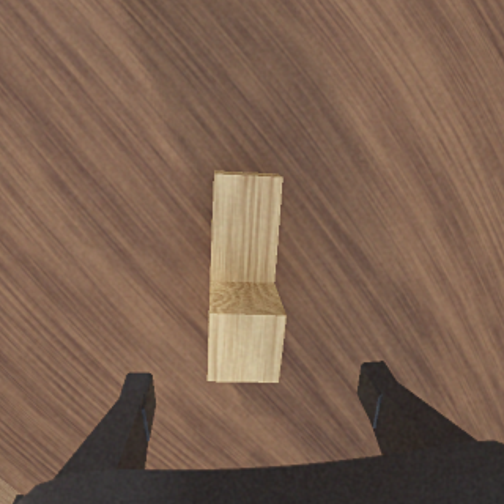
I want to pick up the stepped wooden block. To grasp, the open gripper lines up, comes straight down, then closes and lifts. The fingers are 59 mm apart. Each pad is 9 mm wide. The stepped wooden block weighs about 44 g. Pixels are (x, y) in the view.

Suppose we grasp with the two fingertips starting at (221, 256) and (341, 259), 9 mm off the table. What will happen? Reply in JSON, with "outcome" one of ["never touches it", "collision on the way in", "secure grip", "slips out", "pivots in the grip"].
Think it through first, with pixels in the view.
Way in: a finger hits the stepped wooden block at (209, 313).
Answer: {"outcome": "collision on the way in"}
